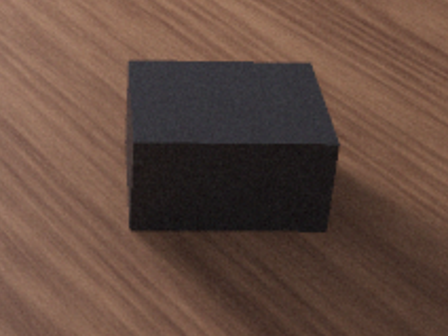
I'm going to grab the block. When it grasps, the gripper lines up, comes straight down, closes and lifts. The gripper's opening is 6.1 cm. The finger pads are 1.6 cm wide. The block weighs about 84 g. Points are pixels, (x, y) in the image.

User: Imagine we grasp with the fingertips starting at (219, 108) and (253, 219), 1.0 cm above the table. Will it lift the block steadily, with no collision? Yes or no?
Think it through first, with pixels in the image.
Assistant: Way in: clear.
The fingers overlap it by 2.2 cm from their tips.
Width at the pads: 4.8 cm
Once gripped, the pads press on it head-on.
Weight: about 84 g
Center of mass: (224, 143), 0.4 cm horizontally from the middle of where it's gripped
The pads can hold that.
Answer: Yes
